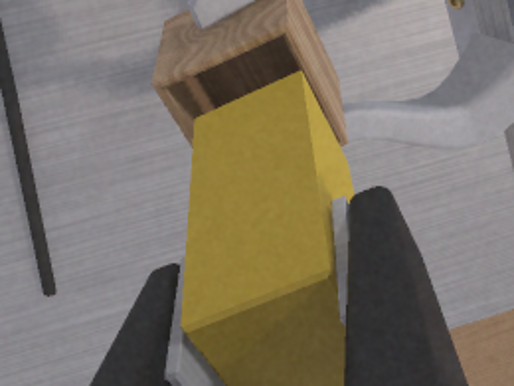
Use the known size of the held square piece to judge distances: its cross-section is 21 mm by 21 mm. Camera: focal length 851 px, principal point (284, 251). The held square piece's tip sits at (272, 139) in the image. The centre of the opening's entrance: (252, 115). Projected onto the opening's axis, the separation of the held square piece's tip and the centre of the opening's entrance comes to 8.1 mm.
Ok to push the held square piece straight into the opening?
No. Shift the held square piece 3.7 mm left. Then push it straight in.

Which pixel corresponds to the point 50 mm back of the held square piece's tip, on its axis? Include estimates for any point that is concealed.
(287, 325)

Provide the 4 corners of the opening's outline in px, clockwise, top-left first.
(166, 89), (282, 37), (335, 140), (226, 185)

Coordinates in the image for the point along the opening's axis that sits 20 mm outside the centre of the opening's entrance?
(252, 174)

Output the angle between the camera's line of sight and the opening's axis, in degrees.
30°

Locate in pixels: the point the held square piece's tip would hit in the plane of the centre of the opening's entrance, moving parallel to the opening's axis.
(272, 116)
